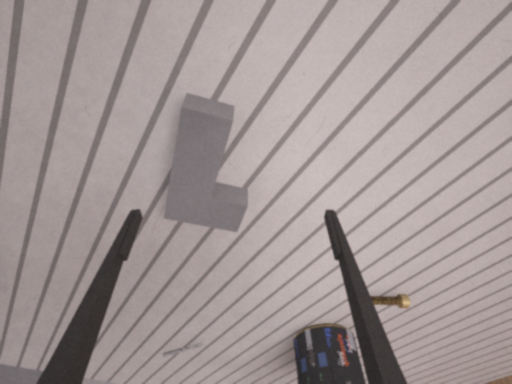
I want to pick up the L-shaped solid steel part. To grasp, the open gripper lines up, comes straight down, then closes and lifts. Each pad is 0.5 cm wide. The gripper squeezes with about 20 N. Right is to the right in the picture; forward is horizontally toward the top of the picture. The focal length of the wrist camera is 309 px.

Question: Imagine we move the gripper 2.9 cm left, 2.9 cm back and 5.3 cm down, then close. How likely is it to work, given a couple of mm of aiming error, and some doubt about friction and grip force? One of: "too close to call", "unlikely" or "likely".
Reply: likely

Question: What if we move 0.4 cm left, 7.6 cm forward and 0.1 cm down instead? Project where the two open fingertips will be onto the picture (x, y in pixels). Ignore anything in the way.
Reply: (58, 6) and (350, 11)

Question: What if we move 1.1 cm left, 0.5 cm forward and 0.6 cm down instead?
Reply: (117, 194) and (298, 195)

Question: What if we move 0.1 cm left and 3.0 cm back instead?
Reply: (154, 255) and (313, 255)
